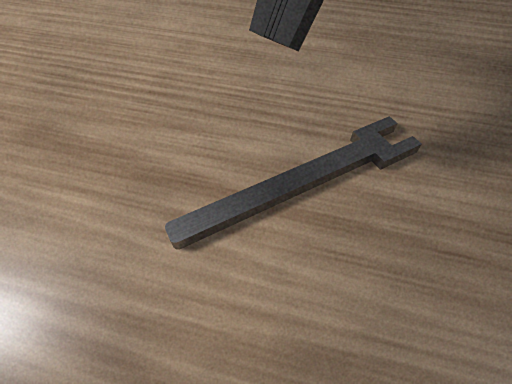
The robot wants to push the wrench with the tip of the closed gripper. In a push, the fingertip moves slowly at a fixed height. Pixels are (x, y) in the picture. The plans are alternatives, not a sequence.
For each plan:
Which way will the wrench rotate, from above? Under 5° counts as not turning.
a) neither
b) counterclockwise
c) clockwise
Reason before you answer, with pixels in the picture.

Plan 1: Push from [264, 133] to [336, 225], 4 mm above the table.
Center of mass: [310, 174]
Looking along the push, its line passes 7 mm right of the center of mass.
Pushing on the right turns it counterclockwise.
Answer: b

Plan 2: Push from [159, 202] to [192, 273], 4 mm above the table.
Center of mass: [310, 174]
Looking along the push, its line passes 84 mm right of the center of mass.
Pushing on the right turns it counterclockwise.
Answer: b
